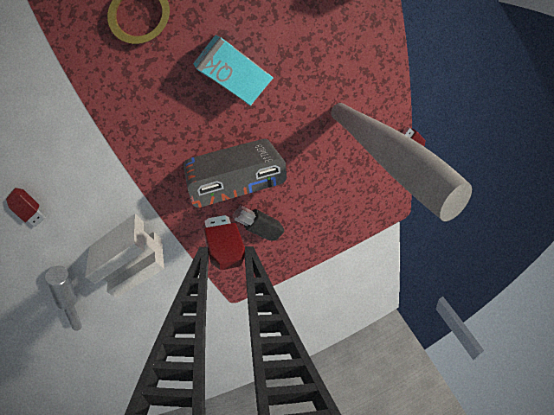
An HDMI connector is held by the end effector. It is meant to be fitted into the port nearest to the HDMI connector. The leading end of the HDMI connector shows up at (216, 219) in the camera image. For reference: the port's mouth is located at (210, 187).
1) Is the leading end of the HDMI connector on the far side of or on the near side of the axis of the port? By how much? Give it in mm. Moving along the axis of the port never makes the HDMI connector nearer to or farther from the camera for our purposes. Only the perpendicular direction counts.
2.4 mm to the far side
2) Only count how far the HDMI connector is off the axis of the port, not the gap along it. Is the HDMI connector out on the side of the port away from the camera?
Yes
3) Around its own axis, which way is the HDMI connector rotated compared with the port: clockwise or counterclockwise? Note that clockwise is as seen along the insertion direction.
Clockwise
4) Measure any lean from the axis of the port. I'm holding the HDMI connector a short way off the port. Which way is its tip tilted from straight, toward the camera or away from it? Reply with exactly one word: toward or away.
toward
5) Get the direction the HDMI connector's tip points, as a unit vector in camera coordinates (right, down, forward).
[-0.34, -0.66, 0.67]
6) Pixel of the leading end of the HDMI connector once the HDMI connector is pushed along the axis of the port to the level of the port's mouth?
(208, 191)
